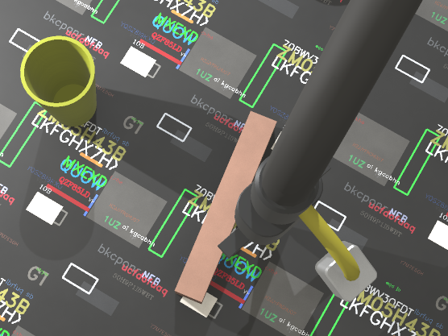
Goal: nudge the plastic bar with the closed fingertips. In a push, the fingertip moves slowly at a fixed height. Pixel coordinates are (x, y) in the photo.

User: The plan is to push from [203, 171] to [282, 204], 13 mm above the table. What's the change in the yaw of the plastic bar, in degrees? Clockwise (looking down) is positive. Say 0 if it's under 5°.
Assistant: 41
